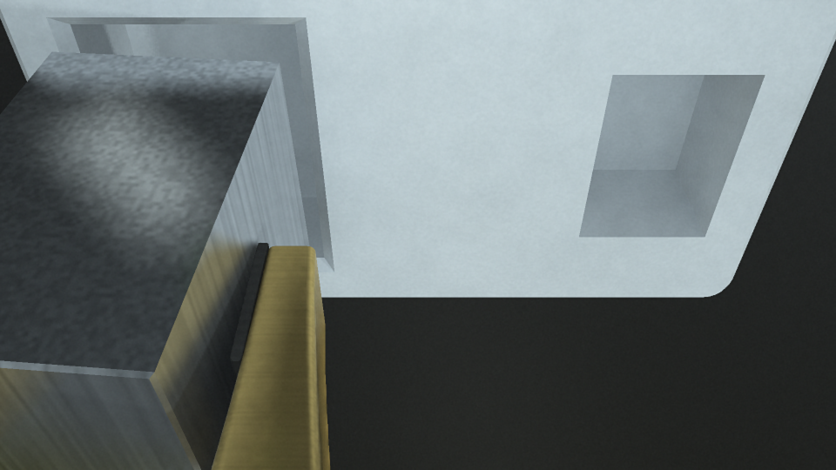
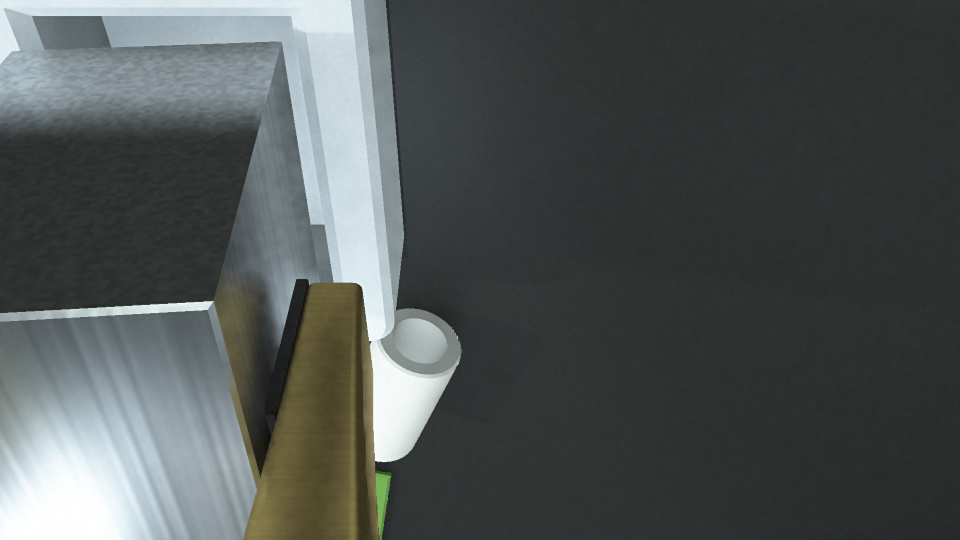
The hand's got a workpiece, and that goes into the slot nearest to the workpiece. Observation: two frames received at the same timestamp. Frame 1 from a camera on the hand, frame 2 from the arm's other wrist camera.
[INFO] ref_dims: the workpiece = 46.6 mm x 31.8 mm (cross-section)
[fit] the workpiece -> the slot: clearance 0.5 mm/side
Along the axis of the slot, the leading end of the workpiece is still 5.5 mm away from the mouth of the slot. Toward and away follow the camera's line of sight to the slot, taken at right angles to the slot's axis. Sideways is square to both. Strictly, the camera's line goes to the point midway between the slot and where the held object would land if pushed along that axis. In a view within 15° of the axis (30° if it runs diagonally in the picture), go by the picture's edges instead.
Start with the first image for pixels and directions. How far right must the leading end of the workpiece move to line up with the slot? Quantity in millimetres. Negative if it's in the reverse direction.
0.3
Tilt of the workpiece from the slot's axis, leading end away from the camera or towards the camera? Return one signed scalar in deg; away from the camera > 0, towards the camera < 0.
-5.0
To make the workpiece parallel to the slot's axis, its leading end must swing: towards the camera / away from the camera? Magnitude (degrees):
Away, 5.0°
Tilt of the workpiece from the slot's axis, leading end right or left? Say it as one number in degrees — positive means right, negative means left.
3.0
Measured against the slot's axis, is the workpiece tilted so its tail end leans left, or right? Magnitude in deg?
Left, 3.0°
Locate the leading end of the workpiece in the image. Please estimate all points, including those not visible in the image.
(202, 182)
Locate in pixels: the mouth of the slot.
(211, 163)
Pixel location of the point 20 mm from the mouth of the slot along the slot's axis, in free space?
(182, 246)
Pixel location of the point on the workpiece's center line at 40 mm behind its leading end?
(105, 402)
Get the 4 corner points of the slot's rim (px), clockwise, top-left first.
(65, 30), (293, 30), (323, 265), (149, 265)
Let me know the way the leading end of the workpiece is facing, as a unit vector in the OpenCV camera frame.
[0.09, -0.71, 0.69]
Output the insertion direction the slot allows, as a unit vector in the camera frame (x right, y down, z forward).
[0.00, -0.68, 0.74]
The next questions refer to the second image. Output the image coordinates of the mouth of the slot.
(200, 180)
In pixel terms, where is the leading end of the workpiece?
(191, 205)
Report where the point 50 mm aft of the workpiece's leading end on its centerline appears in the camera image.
(86, 509)
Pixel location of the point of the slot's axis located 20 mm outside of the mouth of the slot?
(158, 272)
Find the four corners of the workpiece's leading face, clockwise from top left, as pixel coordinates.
(18, 52), (279, 43), (323, 322), (122, 334)
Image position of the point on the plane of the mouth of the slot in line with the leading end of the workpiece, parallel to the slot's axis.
(201, 182)
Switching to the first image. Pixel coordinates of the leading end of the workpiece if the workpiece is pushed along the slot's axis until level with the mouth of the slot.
(210, 162)
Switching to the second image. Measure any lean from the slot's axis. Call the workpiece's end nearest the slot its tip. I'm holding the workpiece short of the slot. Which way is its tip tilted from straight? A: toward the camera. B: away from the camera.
B
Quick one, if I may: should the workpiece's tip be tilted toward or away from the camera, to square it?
Toward
